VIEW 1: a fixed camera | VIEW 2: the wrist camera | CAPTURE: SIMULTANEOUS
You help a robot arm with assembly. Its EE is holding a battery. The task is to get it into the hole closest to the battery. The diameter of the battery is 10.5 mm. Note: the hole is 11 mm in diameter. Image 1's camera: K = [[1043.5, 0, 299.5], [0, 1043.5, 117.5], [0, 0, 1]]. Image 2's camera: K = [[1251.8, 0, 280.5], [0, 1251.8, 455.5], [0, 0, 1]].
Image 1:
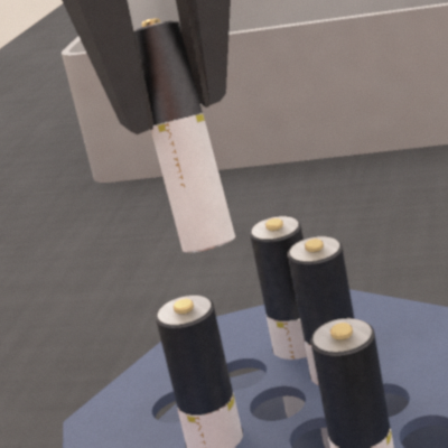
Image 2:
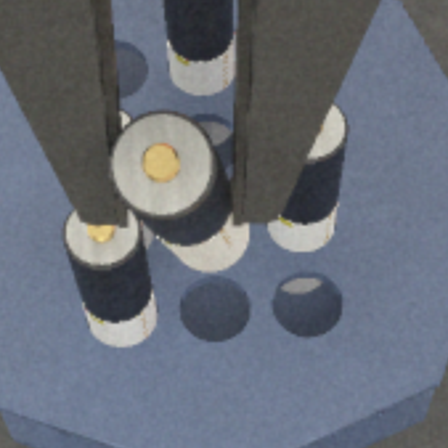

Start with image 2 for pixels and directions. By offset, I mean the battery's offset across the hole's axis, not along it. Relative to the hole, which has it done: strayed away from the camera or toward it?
toward

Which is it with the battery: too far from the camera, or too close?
Too close to the camera, 1.5 mm.

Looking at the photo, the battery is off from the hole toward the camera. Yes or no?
Yes

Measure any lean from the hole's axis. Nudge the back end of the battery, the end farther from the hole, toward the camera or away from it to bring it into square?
Away from it

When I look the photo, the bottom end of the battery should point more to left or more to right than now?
left

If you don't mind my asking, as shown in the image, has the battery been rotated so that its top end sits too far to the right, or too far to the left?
Its top end sits 5° too far to the left.

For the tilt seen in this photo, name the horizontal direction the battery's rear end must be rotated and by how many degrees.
Right, 5°
